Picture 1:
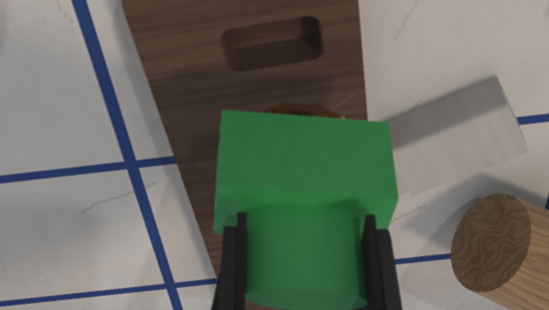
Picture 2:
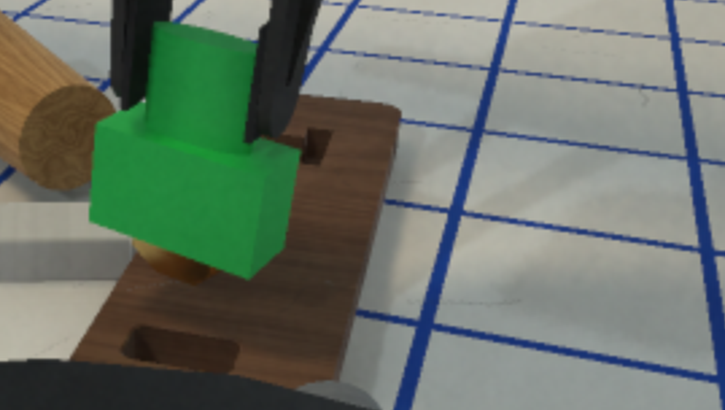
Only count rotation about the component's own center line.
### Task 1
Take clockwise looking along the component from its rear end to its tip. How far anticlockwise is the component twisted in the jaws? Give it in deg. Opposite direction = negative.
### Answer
-5
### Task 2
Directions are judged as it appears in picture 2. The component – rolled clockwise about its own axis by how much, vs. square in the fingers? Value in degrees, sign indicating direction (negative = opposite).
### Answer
5
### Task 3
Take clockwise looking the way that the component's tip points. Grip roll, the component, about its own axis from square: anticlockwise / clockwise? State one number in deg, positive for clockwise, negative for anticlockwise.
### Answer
5
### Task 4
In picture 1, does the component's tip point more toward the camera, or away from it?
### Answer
away
